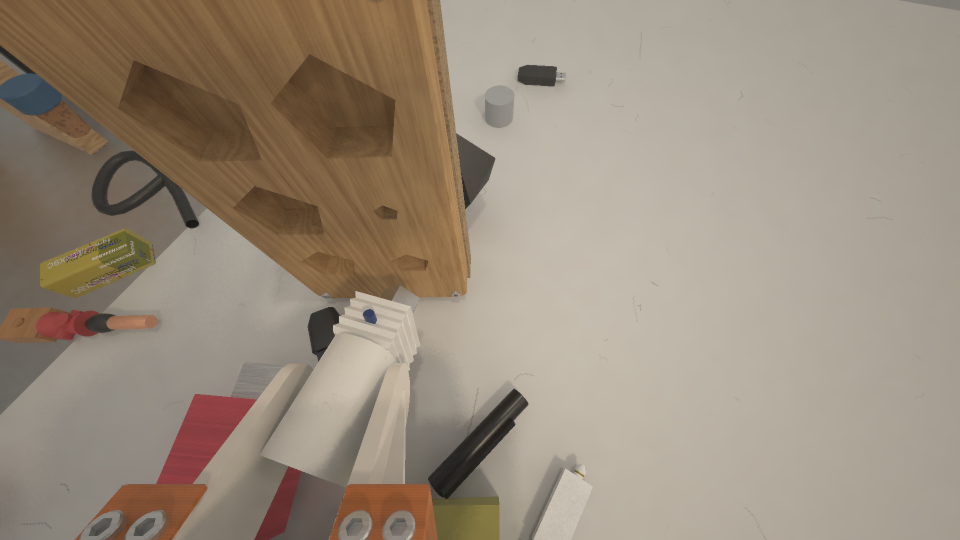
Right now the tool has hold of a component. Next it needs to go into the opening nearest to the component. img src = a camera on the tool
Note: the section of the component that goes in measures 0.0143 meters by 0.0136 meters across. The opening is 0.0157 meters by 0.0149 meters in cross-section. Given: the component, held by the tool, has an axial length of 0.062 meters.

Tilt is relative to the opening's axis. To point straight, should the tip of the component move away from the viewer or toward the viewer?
toward
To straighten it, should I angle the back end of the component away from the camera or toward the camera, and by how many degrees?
Away from the camera, 9 degrees
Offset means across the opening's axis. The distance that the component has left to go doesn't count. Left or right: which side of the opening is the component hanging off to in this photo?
left
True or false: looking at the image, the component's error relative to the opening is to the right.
False
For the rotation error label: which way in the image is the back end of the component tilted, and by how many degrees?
Left, 19°
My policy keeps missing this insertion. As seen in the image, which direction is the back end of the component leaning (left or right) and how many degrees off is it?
Left, 19 degrees
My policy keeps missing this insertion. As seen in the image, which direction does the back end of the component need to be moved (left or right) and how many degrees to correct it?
Right, 19 degrees
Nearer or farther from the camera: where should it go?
farther
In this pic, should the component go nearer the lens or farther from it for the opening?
Farther
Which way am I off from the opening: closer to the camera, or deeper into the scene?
Closer to the camera.
